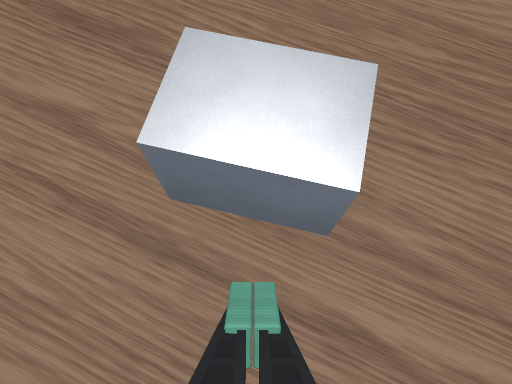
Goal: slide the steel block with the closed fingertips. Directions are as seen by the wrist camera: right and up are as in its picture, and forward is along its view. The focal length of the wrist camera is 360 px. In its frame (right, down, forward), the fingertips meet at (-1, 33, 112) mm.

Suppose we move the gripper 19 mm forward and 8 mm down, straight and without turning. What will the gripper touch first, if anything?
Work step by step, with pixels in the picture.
Path of the gripper's tip: (252, 298) to (252, 304)
Height above the table: 45 mm to 25 mm
Nothing is in the way.
Answer: Nothing

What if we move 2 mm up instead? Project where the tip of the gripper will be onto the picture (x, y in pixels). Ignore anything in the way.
(252, 291)

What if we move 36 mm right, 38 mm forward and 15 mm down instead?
(338, 306)

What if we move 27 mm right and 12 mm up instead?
(340, 261)

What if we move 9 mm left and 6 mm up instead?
(224, 278)

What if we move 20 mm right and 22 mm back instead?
(334, 325)

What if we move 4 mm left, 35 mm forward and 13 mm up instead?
(243, 241)
